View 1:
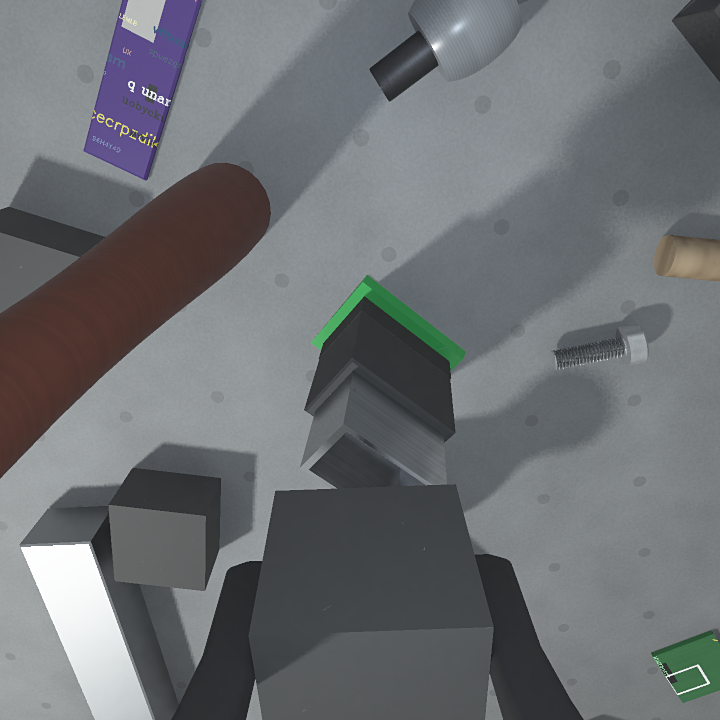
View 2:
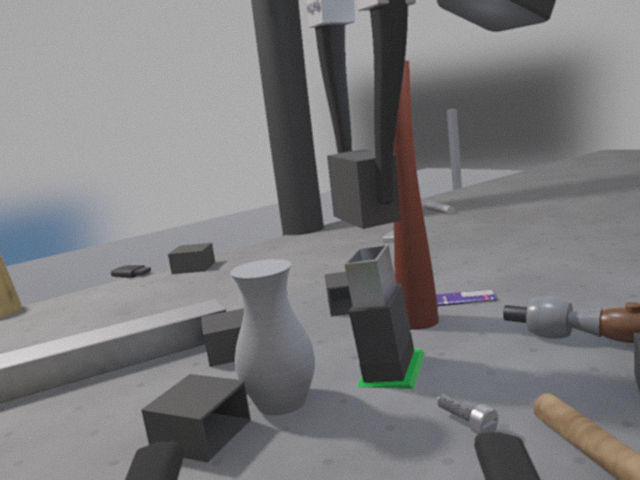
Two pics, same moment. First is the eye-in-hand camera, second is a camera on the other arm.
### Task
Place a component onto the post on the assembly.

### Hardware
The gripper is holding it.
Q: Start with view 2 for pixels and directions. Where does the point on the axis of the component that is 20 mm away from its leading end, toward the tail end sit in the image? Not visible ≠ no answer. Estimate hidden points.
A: [361, 177]
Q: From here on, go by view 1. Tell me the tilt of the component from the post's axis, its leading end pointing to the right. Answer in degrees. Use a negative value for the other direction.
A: -5.5
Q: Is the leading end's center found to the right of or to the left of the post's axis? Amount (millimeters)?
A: left, 0.4 mm
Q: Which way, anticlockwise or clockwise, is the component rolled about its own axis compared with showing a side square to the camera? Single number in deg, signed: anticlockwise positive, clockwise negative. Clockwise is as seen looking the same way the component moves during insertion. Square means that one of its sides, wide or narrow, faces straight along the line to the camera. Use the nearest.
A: -0.1
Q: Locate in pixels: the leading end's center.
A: [366, 528]
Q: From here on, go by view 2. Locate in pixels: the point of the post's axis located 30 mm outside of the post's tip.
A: [354, 192]
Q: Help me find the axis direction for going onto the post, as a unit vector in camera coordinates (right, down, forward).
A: [0.21, 0.96, 0.20]
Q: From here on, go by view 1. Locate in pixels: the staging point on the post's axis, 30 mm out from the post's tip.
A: [362, 602]
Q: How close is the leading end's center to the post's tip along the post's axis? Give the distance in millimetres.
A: 16.4 mm
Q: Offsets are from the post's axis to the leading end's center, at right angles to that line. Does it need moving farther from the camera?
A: Yes.
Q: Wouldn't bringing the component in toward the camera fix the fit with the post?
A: No
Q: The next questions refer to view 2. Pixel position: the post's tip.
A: [367, 253]
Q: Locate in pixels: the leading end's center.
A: [365, 218]
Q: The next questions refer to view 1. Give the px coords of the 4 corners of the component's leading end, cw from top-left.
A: [275, 489], [455, 483], [451, 564], [284, 570]
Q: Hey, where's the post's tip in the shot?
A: [373, 481]
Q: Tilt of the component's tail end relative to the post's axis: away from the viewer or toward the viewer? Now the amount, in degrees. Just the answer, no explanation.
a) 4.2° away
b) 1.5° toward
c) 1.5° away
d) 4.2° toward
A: d
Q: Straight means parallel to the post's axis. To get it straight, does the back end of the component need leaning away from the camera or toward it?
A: Away from the camera
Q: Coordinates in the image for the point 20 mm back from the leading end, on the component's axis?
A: [370, 618]
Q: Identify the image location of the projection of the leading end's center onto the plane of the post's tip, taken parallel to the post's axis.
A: [372, 470]
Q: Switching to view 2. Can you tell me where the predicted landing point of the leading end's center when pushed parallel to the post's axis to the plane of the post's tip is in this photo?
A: [372, 252]
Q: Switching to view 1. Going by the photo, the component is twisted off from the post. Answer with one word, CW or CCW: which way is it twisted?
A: CCW
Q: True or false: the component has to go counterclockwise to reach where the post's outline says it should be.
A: False.
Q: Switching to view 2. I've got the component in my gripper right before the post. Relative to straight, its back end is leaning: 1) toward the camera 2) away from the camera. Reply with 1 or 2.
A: 1
